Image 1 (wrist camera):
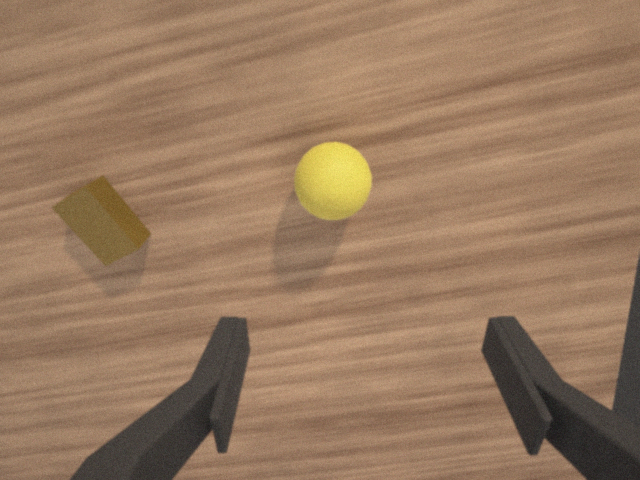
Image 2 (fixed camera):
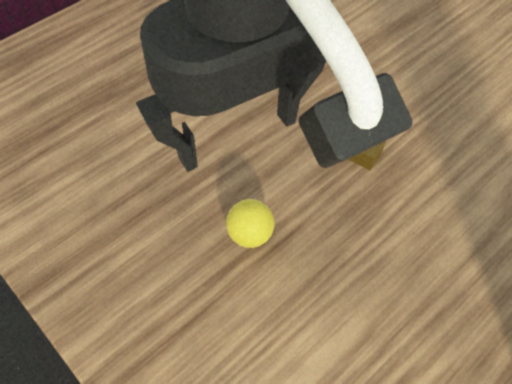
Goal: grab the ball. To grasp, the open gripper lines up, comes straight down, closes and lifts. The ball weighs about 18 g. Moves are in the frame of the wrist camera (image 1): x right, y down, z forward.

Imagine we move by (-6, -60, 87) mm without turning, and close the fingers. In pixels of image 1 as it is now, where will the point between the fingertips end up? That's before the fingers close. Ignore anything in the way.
(333, 169)

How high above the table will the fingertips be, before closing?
23 mm

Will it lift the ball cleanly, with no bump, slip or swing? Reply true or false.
true

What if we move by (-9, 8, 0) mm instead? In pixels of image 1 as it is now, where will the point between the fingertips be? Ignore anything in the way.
(333, 361)

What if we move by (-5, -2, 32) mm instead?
(340, 307)

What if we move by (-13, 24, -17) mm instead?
(319, 452)
